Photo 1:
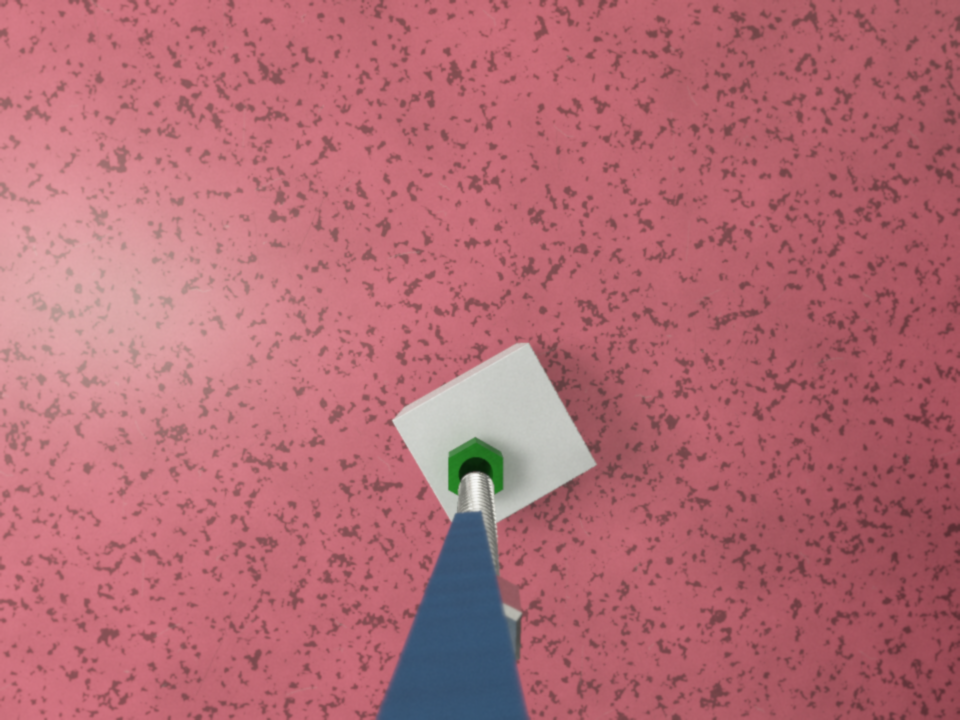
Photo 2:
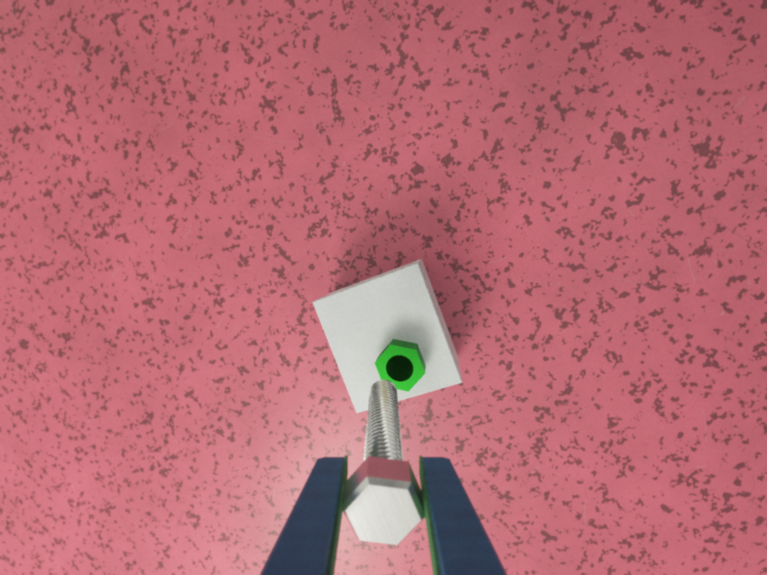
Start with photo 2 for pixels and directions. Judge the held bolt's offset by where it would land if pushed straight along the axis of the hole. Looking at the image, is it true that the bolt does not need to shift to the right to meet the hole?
No

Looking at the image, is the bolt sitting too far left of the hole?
Yes

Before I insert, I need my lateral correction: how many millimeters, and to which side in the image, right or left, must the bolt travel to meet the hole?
2.9 mm, right

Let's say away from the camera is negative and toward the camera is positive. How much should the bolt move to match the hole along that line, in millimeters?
+1.1 mm

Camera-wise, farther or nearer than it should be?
Farther

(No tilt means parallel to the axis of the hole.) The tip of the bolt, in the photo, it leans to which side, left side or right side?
left

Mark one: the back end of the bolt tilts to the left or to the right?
right
